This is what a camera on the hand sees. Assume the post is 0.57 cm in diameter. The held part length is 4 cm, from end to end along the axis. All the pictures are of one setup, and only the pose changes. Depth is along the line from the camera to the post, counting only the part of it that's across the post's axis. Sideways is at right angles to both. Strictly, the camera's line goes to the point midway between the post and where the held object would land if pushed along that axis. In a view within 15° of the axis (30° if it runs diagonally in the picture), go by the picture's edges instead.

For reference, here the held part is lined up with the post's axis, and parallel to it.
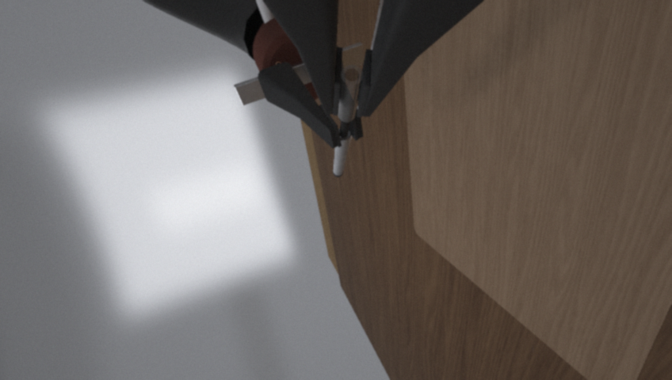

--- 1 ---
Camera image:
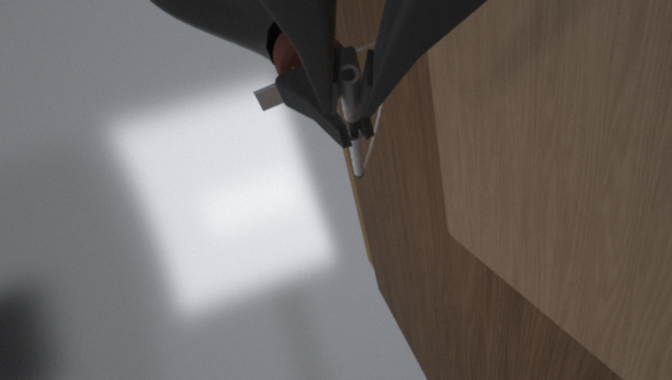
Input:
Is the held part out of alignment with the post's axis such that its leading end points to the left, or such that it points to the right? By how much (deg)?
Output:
1° left
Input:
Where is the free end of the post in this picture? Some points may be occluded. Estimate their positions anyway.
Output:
(352, 119)

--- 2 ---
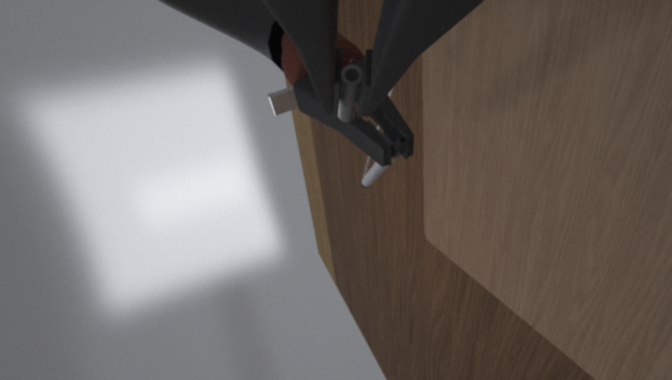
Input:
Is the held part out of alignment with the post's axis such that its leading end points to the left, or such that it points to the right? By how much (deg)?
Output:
2° right
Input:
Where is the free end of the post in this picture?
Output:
(402, 140)

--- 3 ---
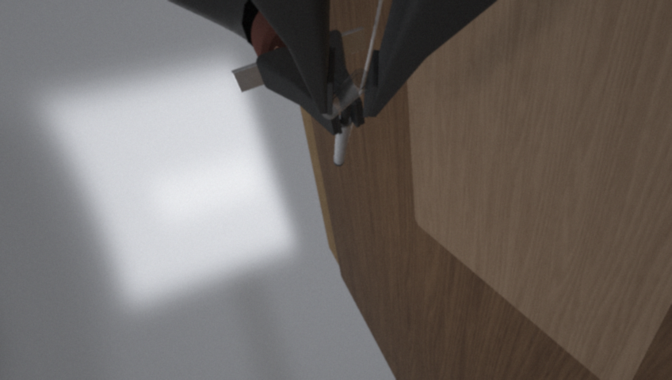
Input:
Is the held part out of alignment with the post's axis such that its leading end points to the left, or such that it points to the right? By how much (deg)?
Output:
21° left
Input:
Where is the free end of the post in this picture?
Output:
(346, 105)

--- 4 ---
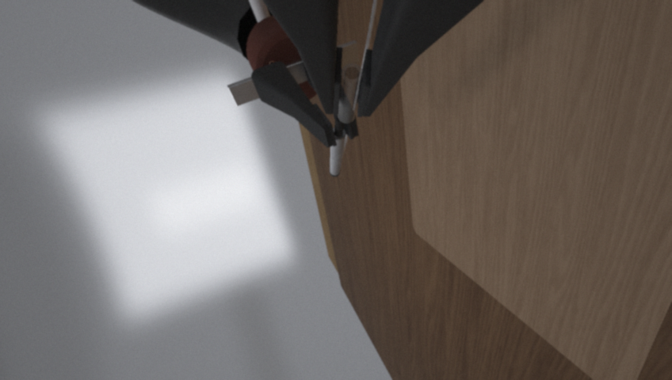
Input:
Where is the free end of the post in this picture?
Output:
(339, 118)

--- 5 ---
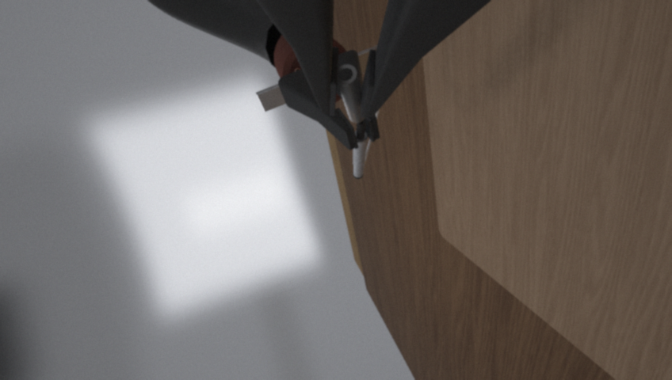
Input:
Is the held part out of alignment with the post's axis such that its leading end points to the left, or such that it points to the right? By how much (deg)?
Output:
8° right
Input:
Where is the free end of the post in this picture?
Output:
(361, 121)
